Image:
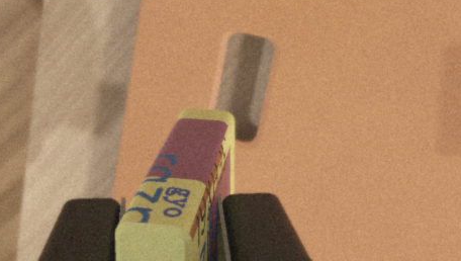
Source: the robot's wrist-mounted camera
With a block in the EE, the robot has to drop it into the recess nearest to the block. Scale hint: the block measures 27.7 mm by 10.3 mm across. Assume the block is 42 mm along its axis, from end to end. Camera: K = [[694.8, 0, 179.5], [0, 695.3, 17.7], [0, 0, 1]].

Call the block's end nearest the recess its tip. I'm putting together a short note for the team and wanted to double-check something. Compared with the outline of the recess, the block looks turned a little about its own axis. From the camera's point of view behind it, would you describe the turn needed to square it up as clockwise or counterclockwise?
Clockwise

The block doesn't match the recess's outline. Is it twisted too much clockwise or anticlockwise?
anticlockwise

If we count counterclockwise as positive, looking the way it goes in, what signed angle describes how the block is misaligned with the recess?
10°

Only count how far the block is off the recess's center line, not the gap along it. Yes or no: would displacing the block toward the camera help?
No
